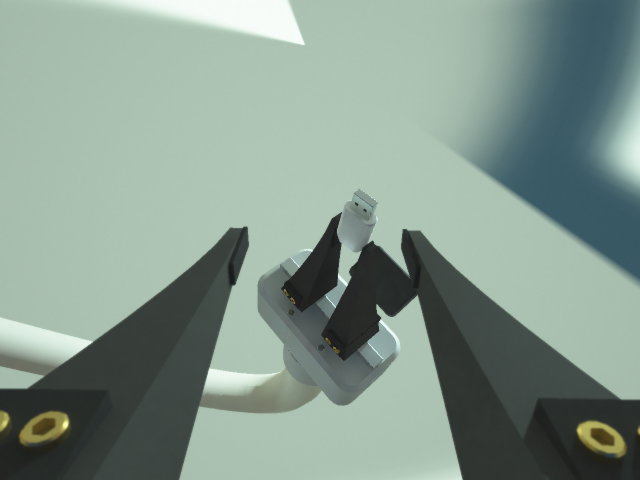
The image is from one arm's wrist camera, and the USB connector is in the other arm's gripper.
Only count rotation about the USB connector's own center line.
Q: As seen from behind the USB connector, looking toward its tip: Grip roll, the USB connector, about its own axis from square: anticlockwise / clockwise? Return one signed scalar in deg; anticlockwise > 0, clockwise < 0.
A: -8
